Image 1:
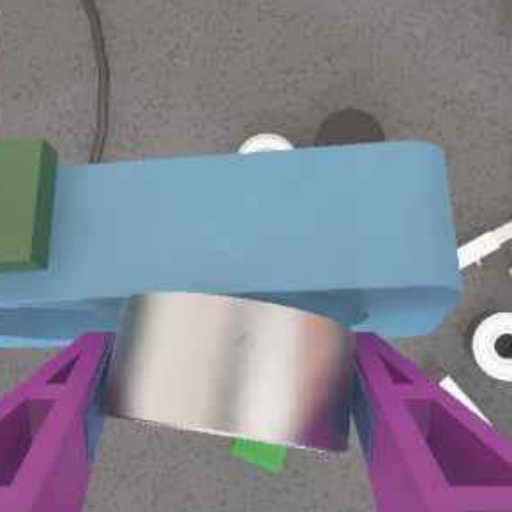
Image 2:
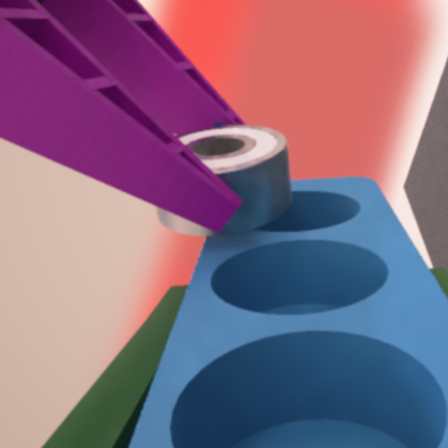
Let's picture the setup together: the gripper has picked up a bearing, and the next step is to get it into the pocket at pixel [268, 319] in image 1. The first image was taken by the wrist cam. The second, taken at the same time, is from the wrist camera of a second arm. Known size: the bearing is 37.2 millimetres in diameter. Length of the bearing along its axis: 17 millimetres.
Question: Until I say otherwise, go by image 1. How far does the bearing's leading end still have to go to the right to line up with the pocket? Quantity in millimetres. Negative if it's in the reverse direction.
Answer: 5.4
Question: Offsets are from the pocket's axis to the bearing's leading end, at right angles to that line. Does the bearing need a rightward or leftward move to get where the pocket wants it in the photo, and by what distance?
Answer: Rightward, 5.4 mm
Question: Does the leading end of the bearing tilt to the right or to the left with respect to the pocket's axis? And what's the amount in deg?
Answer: Right, 8°
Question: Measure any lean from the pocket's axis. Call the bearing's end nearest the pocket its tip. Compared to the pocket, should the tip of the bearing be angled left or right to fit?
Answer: Left.
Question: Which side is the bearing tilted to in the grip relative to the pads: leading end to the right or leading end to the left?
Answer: Right
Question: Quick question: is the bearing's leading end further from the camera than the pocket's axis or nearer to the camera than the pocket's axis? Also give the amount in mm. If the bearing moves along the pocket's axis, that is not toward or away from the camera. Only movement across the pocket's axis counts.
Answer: Nearer, 18.8 mm
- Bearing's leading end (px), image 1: (237, 322)
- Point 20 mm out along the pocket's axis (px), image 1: (271, 432)
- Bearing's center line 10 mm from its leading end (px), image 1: (228, 387)
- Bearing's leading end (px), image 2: (225, 203)
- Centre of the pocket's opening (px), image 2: (295, 209)
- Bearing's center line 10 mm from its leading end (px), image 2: (221, 170)
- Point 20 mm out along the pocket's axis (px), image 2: (291, 140)
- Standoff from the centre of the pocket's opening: 3.9 mm
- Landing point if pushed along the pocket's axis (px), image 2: (226, 216)
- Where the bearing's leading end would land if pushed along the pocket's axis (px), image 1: (237, 298)
